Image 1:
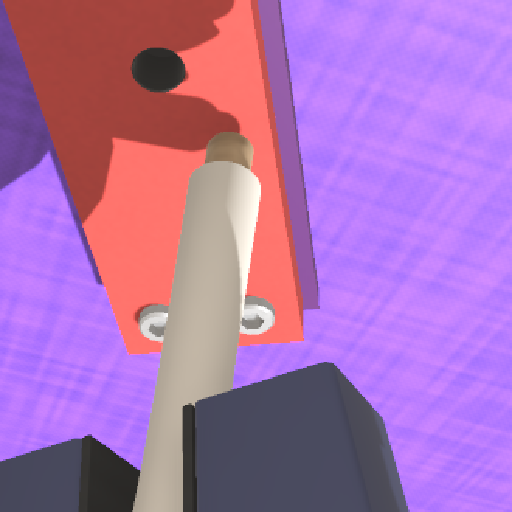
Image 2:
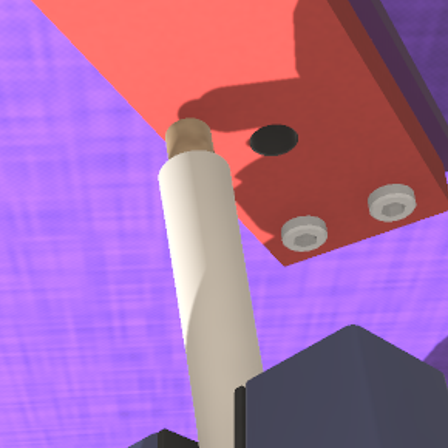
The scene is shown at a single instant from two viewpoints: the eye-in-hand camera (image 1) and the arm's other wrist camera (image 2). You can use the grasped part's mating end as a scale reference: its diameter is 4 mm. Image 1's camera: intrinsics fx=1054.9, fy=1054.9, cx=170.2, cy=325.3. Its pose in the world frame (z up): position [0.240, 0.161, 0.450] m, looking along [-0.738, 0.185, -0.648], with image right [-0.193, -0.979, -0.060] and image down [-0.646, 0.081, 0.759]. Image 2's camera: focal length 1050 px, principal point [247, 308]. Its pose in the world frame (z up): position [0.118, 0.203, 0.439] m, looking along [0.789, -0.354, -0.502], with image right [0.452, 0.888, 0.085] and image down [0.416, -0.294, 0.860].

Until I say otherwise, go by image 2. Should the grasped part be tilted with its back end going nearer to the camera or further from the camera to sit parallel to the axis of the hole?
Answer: Further

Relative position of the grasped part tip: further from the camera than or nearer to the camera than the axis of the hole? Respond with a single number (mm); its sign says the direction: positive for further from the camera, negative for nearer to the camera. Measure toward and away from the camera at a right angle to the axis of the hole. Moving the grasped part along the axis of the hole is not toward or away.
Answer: -4.7

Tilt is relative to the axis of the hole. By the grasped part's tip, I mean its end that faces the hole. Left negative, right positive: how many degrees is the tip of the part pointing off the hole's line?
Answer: -3.8°

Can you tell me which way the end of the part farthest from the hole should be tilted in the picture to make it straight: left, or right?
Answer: Left
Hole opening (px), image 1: [158, 70]
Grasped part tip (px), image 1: [230, 148]
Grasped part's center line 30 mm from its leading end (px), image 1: [184, 446]
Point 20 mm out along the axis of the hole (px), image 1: [139, 240]
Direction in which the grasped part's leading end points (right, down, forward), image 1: [0.14, -0.78, 0.60]
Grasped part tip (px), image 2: [187, 133]
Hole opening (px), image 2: [273, 140]
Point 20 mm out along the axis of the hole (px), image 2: [297, 331]
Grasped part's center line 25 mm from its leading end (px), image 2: [227, 381]
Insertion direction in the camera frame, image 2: [-0.09, -0.86, 0.50]
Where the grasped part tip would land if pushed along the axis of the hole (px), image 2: [186, 114]
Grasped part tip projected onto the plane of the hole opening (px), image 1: [231, 132]

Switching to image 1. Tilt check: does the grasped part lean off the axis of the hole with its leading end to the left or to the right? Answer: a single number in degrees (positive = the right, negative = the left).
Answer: 4.4

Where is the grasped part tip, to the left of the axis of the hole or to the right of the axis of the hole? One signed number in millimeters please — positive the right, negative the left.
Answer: 6.6

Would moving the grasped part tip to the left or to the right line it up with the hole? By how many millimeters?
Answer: Left, 6.6 mm
